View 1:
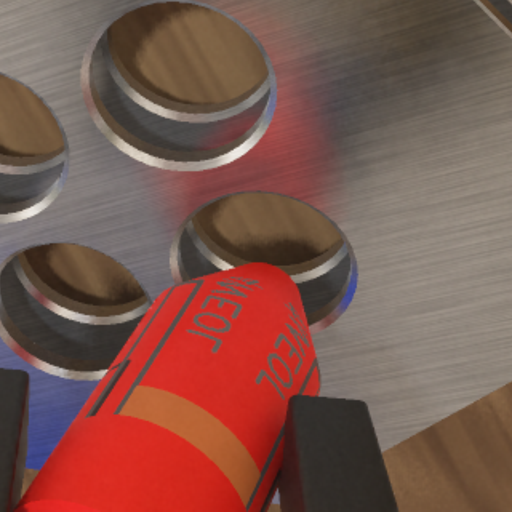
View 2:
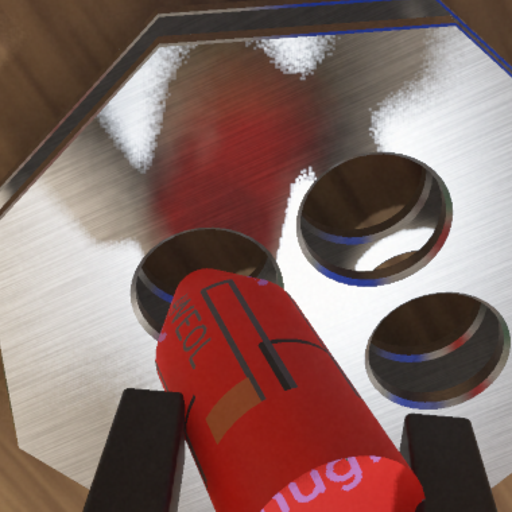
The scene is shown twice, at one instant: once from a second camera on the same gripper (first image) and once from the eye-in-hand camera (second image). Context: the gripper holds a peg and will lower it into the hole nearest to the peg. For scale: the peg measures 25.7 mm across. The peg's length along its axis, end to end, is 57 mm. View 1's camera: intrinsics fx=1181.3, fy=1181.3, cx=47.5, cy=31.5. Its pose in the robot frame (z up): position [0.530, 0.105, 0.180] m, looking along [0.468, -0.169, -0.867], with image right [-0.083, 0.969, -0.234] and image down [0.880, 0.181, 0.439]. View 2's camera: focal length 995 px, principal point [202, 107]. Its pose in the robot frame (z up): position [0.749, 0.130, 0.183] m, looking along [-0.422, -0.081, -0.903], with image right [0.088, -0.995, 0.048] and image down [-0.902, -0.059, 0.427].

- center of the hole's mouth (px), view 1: [262, 268]
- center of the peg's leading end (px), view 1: [266, 291]
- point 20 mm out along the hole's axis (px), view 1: [250, 358]
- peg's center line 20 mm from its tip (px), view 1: [218, 378]
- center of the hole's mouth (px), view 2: [207, 293]
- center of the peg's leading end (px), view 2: [202, 293]
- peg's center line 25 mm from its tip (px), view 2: [250, 381]
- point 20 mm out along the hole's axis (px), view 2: [213, 366]
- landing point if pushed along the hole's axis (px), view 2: [201, 284]
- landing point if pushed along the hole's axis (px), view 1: [267, 280]
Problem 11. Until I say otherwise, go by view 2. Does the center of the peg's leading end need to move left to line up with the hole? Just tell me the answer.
no
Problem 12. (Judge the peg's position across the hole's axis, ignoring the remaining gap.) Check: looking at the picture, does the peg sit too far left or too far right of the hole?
Too far left
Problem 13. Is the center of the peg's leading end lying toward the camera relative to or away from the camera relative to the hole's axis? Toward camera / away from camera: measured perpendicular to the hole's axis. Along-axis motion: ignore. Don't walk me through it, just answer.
toward
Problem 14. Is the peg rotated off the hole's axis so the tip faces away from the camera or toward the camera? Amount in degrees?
0°
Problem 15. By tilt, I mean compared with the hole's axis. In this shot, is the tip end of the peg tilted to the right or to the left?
It's tilted to the left.
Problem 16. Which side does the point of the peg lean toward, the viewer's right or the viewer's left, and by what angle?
The viewer's left, 15°
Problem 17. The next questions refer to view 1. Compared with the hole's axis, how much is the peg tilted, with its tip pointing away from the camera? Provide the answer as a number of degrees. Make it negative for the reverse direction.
-2
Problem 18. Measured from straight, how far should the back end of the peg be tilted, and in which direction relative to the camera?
2°, toward the camera
